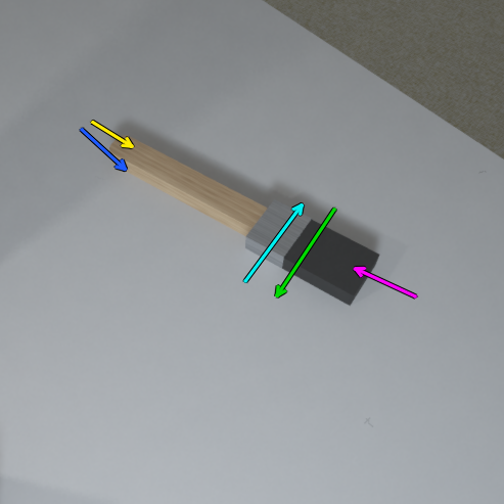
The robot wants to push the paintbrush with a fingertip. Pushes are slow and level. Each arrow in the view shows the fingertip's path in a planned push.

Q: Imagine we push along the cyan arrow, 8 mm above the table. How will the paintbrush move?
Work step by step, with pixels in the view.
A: The push goes from (245, 281) to (301, 205).
In the view, it goes mostly up.
The center of mass is at (248, 217).
The push's line passes right of the center of mass.
Pushing up, right of the center of mass, turns it counterclockwise.
Answer: It slides, and turns counterclockwise by about 25° (seen from above).
